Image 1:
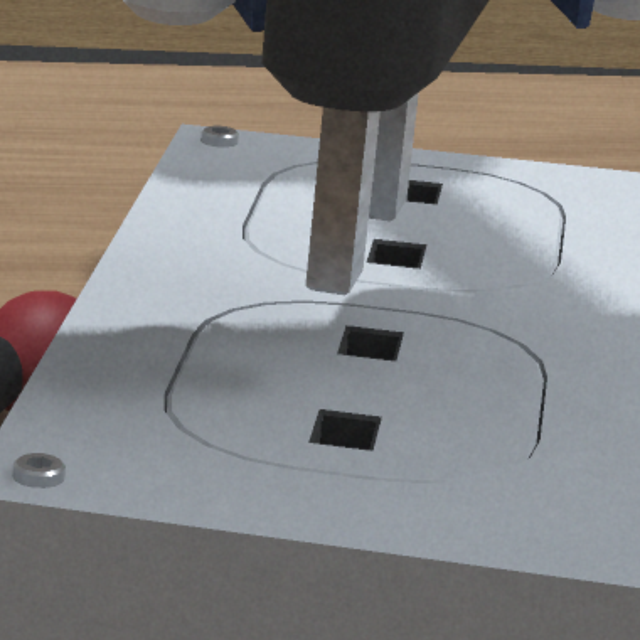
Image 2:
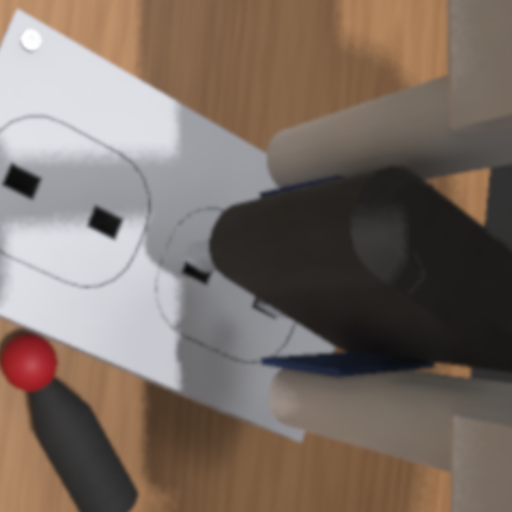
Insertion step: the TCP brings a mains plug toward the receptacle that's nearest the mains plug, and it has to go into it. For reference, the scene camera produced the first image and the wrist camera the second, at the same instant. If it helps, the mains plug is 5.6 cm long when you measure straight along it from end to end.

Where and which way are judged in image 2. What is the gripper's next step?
Turn the mains plug 5° counterclockwise, as seen from its rear end. Move the mains plug 1.4 mm down in the image and 7.9 mm away from the camera. Then push it straight in.
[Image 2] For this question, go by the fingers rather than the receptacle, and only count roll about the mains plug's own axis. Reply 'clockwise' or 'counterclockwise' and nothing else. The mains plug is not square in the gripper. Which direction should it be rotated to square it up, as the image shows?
counterclockwise
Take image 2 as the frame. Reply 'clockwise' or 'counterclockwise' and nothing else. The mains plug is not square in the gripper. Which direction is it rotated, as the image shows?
clockwise
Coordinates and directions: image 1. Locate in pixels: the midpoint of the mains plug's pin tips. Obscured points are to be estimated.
(357, 245)
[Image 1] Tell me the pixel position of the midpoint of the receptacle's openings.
(358, 384)
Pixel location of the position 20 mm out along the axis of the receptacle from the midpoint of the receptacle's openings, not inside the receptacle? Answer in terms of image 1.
(380, 179)
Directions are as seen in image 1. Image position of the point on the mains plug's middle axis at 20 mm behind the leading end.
(379, 38)
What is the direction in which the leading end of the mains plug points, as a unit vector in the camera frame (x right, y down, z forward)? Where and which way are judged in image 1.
[-0.04, 0.91, 0.42]
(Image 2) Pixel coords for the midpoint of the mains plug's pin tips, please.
(232, 280)
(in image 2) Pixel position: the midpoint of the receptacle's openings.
(233, 286)
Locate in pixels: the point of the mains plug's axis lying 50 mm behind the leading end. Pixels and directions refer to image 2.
(442, 275)
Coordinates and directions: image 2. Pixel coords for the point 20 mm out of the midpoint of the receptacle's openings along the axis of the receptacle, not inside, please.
(288, 286)
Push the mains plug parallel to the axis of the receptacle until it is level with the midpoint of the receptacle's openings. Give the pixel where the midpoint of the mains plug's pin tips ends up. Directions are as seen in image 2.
(205, 281)
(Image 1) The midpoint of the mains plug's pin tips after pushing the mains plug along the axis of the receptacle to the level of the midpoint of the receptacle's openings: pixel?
(346, 352)
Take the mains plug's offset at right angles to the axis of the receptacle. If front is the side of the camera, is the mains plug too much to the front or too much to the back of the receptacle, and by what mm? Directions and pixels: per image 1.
Too much to the back, 7.9 mm.
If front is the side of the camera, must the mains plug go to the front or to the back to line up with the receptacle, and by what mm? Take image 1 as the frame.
To the front, 7.9 mm.
